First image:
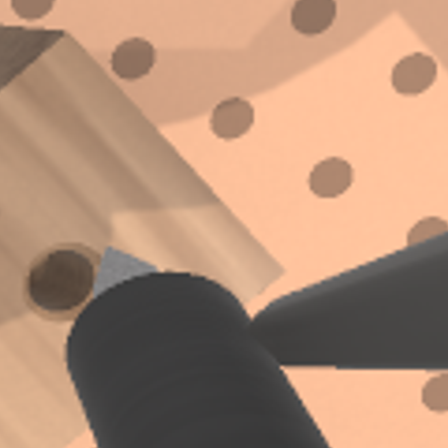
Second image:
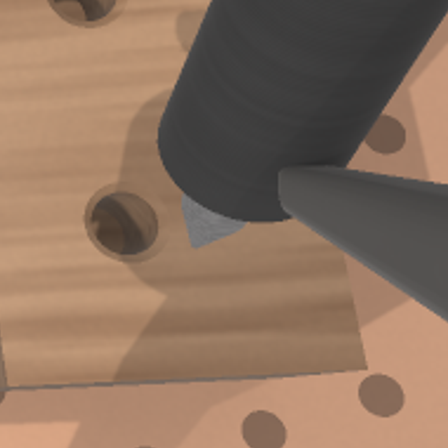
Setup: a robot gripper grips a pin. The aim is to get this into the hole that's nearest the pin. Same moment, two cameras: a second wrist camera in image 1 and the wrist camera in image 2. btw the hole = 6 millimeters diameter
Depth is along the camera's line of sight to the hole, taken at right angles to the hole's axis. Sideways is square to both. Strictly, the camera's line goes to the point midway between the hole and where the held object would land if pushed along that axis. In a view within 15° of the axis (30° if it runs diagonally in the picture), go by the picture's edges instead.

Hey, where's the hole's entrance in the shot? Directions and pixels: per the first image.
(64, 282)

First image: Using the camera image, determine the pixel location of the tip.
(109, 250)

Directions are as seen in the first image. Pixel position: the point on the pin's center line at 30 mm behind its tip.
(189, 411)

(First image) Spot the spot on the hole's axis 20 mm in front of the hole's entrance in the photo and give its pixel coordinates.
(164, 326)

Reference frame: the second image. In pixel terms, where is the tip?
(195, 244)

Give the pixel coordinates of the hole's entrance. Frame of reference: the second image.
(127, 222)

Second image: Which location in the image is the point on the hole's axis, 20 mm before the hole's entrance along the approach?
(198, 192)

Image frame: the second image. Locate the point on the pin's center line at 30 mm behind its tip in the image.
(281, 81)

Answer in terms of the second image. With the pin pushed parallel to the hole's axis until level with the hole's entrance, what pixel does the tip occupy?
(166, 253)

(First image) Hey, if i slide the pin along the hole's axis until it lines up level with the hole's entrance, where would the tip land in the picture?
(72, 236)

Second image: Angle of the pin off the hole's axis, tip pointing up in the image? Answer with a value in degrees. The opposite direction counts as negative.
-17

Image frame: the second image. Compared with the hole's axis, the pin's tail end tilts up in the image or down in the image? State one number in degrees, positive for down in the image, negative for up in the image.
-17

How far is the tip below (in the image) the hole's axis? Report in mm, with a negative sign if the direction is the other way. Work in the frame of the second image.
+3.9

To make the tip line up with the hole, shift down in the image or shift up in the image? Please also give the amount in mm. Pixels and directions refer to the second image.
Up, 3.9 mm

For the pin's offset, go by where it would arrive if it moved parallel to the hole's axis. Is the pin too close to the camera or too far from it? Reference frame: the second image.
Too far
